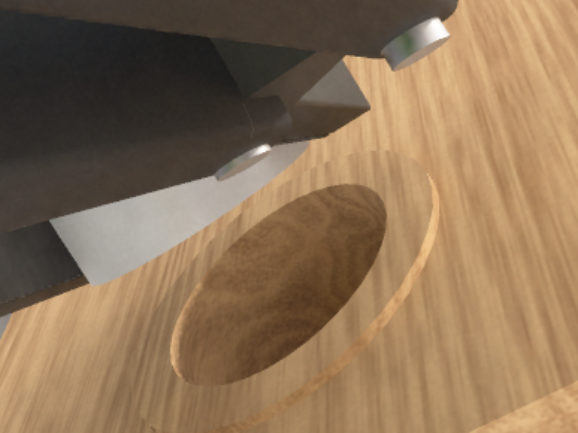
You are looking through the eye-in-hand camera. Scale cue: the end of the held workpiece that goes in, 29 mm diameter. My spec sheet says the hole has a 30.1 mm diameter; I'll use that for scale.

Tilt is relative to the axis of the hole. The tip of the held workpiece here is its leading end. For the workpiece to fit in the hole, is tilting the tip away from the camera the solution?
Yes

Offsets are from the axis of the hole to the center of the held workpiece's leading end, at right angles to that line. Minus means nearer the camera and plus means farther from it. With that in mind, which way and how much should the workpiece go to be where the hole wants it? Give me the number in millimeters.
-3 mm

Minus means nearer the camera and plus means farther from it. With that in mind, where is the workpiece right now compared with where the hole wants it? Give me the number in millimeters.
+3 mm

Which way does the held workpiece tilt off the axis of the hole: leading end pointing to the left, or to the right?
Left

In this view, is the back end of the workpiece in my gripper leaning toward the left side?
No
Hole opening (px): [274, 278]
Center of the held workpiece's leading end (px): [200, 210]
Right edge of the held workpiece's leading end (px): [307, 140]
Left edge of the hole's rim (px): [174, 369]
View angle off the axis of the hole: 63.4°
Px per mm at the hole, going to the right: 8.9
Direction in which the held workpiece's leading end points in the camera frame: [0.54, 0.84, 0.03]
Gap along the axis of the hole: 11 mm
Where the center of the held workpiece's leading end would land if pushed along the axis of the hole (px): [258, 276]
